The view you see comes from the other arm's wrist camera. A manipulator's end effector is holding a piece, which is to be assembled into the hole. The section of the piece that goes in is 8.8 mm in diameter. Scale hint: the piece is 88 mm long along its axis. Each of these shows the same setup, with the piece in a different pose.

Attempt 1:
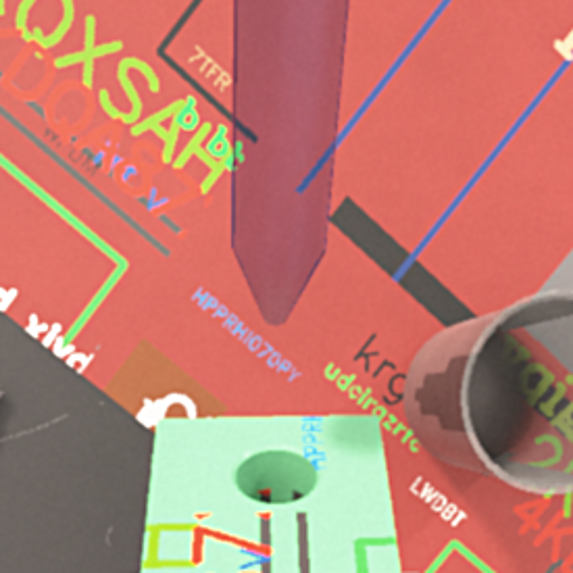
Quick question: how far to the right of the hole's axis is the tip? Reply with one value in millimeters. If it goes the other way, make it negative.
0

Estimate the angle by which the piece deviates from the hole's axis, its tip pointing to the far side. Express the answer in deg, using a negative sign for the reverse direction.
1.4

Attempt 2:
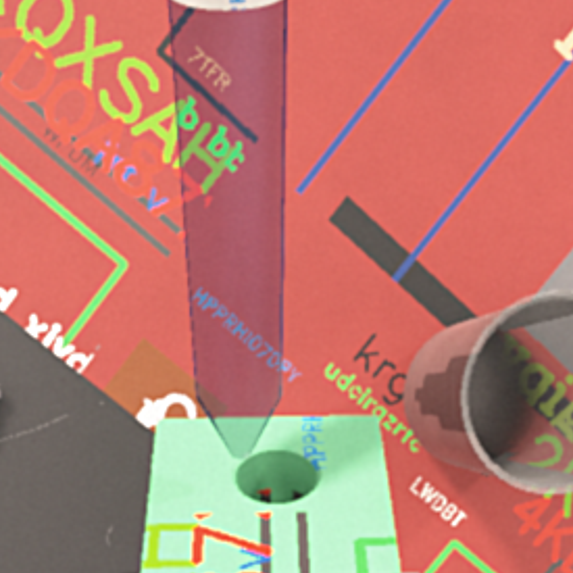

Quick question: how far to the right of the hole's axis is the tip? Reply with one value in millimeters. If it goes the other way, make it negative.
-4

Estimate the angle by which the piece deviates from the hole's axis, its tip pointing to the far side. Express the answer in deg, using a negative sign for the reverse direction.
0.3

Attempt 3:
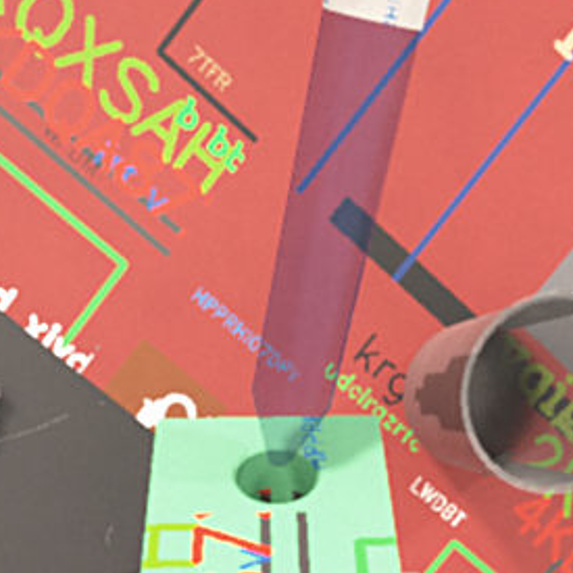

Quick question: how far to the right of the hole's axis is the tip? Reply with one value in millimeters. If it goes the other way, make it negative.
0

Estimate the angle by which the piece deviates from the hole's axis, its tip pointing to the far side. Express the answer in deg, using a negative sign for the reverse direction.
-14.4

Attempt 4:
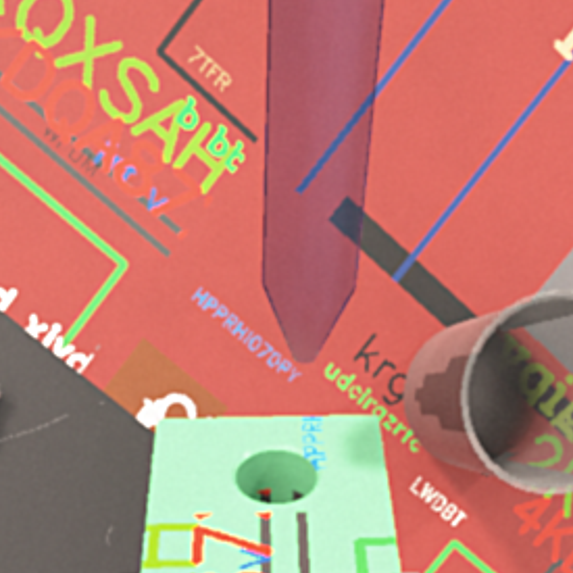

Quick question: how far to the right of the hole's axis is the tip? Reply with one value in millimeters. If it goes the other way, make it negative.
3

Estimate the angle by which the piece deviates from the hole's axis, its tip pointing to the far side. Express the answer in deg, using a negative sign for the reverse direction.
-2.9

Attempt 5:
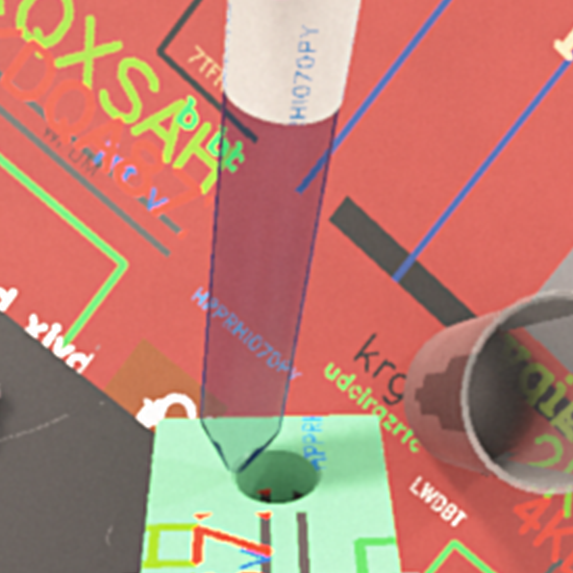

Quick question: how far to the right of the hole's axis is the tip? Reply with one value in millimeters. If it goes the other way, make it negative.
-5

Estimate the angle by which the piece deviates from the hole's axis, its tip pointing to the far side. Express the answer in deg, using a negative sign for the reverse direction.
10.2

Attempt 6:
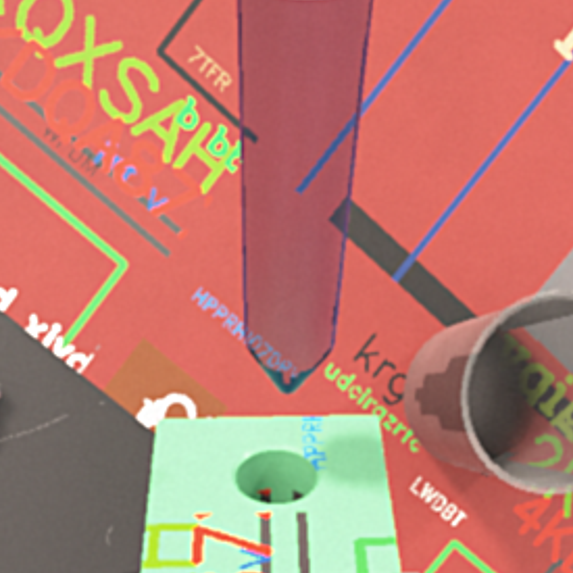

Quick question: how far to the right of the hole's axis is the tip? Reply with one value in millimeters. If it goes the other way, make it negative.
1

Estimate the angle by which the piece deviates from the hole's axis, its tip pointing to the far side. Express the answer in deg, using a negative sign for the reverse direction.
17.4

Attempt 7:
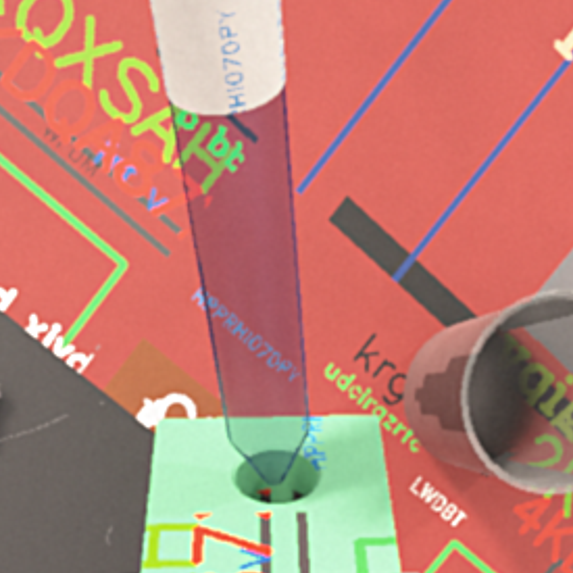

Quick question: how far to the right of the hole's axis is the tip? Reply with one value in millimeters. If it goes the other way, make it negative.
0

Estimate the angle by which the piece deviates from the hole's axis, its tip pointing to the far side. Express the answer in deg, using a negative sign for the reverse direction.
6.6

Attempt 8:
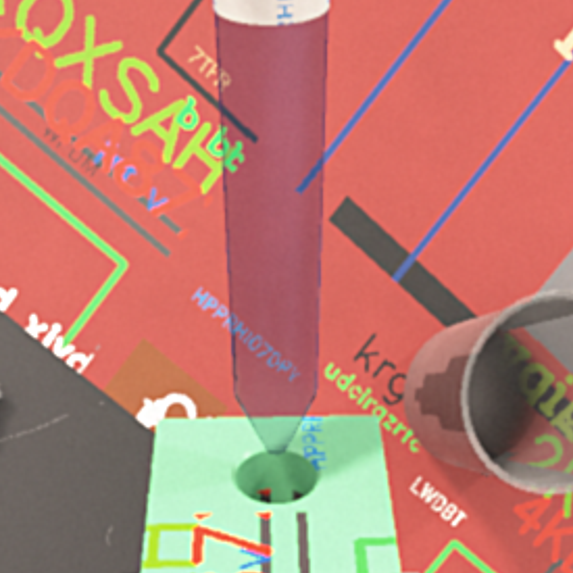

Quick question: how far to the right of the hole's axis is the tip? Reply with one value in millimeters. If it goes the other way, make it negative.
0

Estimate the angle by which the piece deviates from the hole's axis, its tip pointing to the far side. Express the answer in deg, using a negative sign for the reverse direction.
0.0
